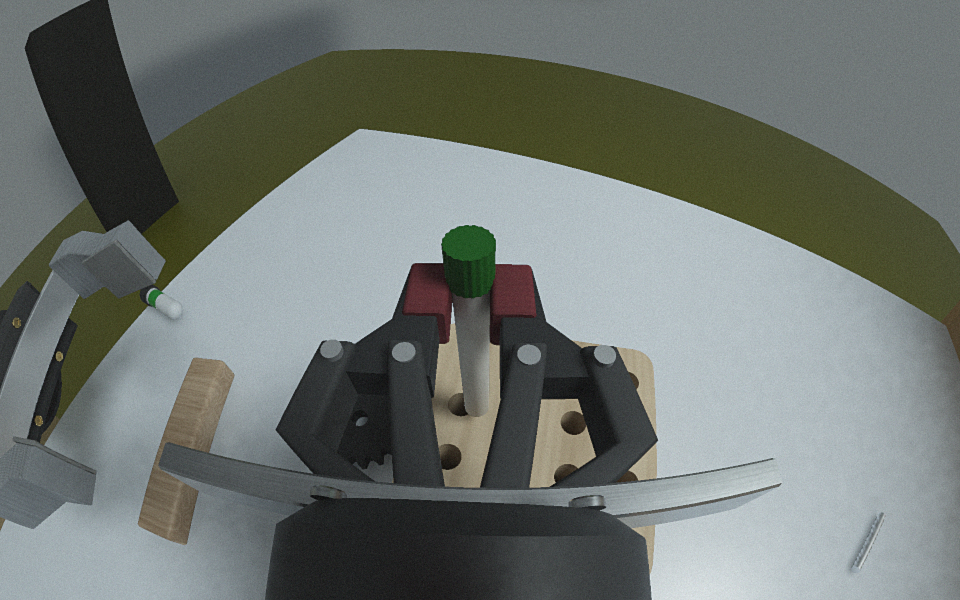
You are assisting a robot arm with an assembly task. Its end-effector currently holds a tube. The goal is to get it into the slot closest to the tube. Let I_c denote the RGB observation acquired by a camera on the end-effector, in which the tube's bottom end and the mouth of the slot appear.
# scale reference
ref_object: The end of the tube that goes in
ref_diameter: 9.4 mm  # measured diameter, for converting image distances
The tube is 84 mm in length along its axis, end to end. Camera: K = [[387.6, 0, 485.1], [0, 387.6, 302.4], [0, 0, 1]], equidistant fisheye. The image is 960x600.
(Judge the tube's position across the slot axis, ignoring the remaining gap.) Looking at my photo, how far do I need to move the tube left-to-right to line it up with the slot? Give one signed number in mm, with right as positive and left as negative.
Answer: -6.3 mm

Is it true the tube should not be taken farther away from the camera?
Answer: No

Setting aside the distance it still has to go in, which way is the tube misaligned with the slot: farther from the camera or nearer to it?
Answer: Nearer

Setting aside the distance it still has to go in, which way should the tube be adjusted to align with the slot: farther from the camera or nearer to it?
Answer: Farther
